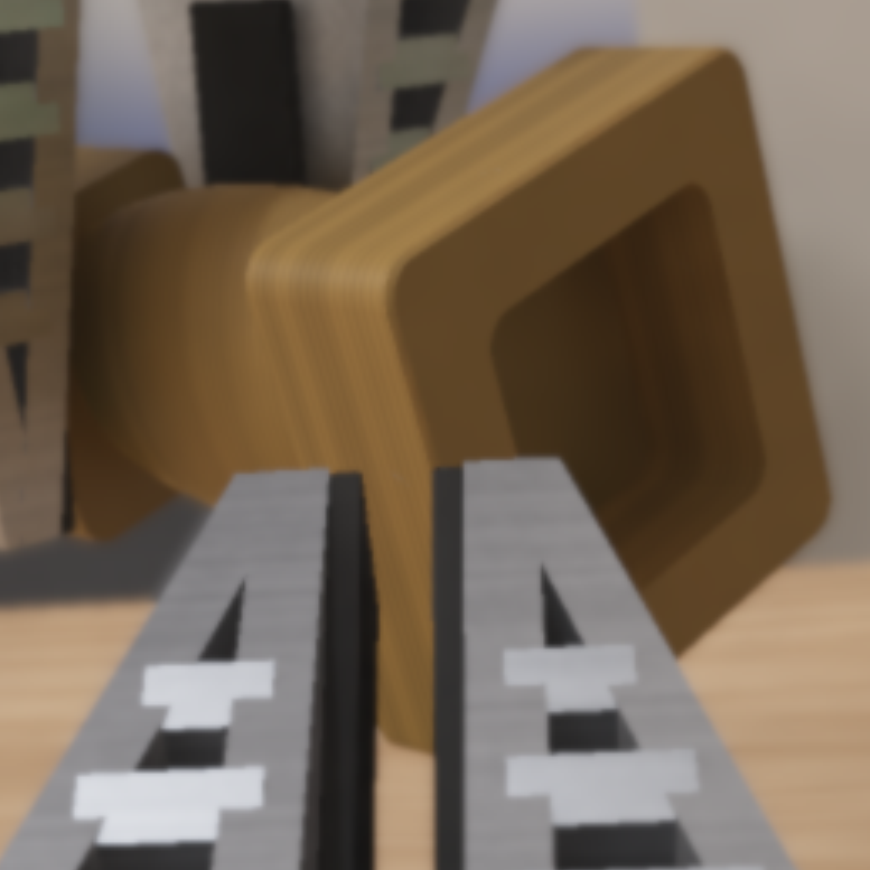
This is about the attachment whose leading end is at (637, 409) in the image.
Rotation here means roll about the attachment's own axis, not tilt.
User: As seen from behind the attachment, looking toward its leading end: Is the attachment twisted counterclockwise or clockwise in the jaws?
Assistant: Clockwise
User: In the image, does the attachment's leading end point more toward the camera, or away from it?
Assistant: Toward
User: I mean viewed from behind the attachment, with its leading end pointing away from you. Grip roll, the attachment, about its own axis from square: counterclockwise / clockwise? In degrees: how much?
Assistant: Clockwise, 17 deg
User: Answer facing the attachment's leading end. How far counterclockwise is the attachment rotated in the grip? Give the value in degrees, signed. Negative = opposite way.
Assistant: 17
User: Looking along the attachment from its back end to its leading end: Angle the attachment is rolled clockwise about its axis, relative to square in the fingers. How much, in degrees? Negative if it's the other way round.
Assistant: 17
